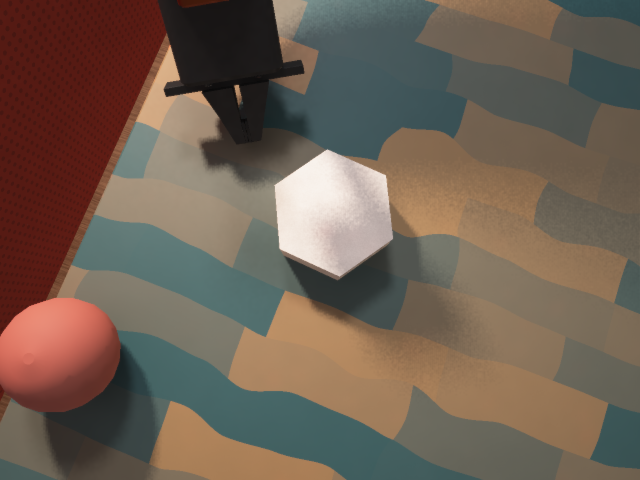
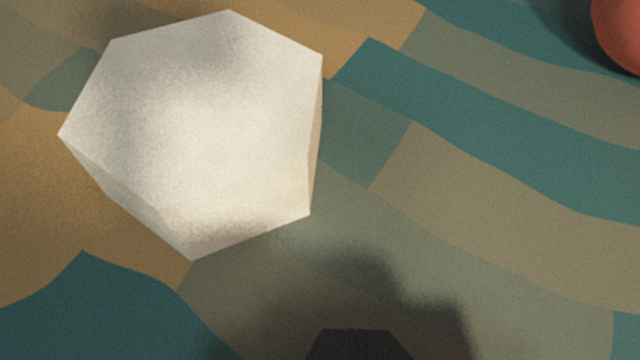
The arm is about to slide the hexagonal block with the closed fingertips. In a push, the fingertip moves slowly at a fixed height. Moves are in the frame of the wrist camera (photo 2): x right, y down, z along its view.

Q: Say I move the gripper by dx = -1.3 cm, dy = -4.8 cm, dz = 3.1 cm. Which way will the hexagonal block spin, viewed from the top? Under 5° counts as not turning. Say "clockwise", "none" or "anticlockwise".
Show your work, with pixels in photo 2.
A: The push goes from (354, 338) to (309, 171).
In photo 2, it goes mostly up.
The center of mass is at (211, 128). Projected to the push's height, it's at (216, 145).
The push's line passes right of the center of mass.
Pushing up, right of the center of mass, turns it counterclockwise.
Answer: anticlockwise

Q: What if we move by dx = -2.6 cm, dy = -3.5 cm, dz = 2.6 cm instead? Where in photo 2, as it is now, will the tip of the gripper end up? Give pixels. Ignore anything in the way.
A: (271, 208)
